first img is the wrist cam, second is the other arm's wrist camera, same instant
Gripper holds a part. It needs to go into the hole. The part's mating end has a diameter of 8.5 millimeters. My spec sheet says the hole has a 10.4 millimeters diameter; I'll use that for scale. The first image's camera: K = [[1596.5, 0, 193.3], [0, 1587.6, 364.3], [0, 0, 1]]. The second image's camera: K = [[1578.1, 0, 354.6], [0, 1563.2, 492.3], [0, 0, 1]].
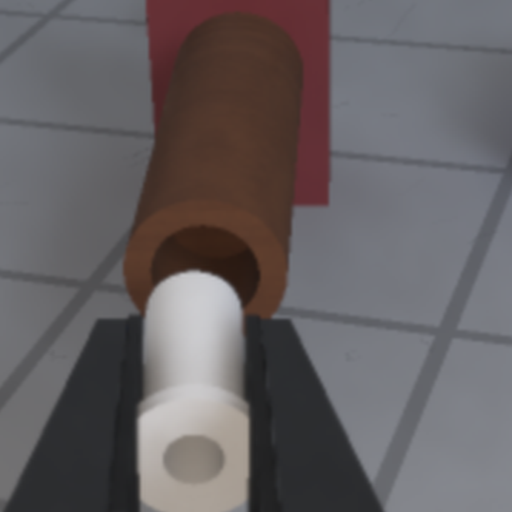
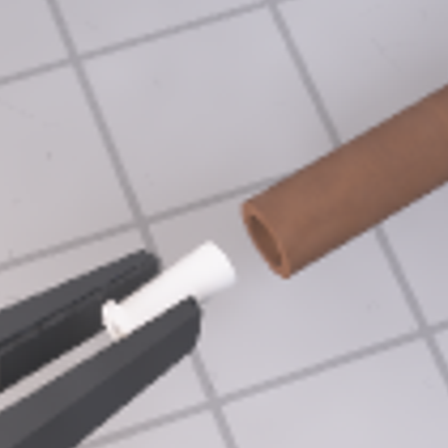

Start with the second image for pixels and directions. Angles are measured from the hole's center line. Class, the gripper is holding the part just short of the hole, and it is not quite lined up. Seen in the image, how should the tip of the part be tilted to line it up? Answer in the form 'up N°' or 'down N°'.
down 4°
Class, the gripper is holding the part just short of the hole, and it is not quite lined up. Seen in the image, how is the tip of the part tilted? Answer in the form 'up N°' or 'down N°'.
up 4°
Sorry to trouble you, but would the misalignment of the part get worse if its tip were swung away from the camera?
Yes
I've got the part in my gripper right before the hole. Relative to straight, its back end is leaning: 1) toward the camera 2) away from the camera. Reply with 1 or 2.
1
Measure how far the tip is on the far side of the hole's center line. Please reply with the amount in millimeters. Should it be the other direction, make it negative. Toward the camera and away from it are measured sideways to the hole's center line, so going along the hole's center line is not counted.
-0.9
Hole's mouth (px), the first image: (205, 273)
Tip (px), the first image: (193, 313)
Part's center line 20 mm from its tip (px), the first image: (193, 440)
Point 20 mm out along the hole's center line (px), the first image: (185, 388)
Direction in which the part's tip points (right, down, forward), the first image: [0.00, -0.54, 0.84]
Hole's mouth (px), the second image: (265, 240)
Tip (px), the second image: (220, 262)
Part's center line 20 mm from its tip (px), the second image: (130, 325)
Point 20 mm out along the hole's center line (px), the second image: (171, 296)
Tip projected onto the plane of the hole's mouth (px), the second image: (264, 236)
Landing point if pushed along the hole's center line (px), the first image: (202, 263)
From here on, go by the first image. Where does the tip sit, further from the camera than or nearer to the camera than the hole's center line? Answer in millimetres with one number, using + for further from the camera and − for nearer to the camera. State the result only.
-1.0
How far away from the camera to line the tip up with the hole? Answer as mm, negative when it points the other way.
1.0
